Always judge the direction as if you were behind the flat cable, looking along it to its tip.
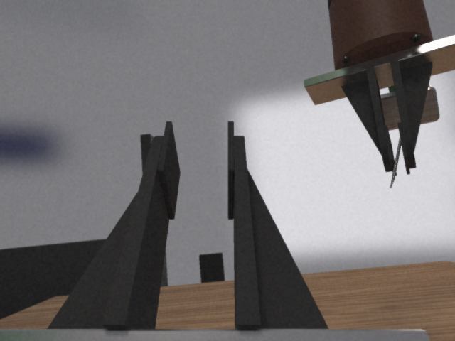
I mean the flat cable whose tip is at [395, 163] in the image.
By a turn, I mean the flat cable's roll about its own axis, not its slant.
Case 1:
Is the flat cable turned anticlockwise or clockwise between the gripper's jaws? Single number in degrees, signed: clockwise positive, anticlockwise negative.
-18.7
